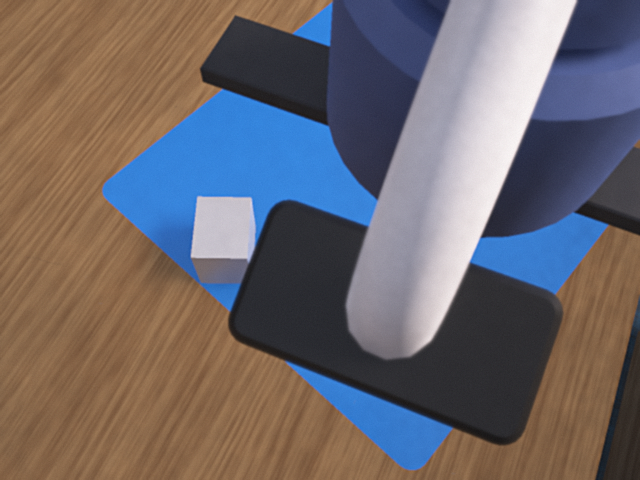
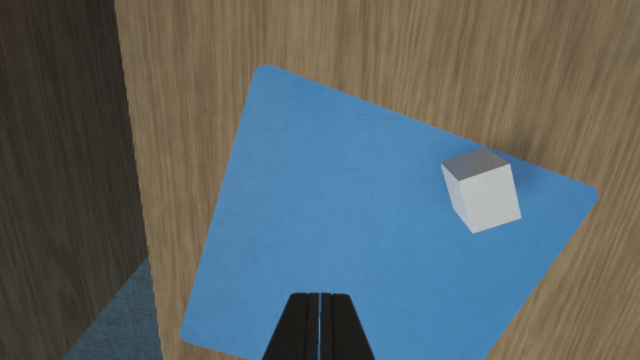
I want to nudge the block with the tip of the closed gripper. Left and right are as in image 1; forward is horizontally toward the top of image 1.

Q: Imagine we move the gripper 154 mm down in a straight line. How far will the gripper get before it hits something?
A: All the way
